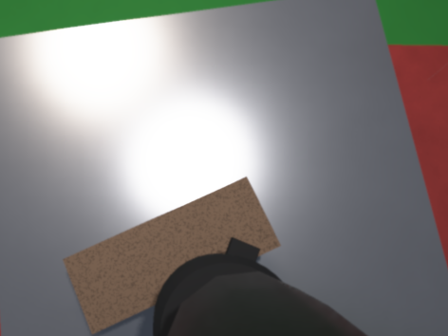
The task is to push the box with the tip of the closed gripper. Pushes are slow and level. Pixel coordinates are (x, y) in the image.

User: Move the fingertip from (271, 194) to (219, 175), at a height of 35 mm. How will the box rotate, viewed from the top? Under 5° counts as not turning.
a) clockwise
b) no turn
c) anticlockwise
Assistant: c
